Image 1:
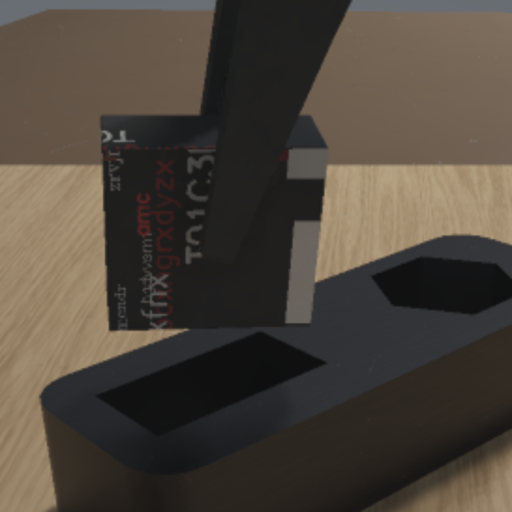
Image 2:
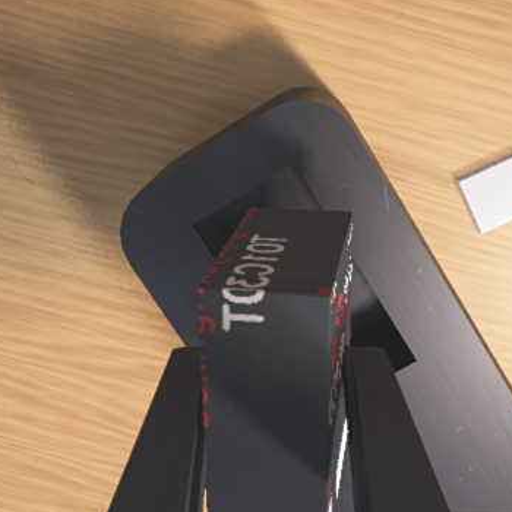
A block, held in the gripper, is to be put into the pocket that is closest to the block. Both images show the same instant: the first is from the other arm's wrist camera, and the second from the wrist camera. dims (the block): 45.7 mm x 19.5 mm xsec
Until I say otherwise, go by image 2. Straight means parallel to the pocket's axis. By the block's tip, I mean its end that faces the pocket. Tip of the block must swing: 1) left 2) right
1
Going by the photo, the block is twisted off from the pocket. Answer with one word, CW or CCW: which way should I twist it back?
CCW
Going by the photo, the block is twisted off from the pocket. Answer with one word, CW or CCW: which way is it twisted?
CW
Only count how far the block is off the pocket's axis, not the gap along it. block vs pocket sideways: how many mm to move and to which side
0.8 mm, right
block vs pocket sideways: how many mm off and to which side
0.8 mm, left
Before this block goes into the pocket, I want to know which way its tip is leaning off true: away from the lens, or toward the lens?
Toward the lens
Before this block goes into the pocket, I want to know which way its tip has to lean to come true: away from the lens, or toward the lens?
Away from the lens
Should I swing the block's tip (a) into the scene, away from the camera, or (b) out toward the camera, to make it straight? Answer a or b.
a
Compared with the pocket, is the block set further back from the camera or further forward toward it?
Further forward
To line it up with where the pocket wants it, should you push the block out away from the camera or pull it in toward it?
Push out
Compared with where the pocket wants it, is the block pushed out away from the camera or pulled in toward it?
Pulled in
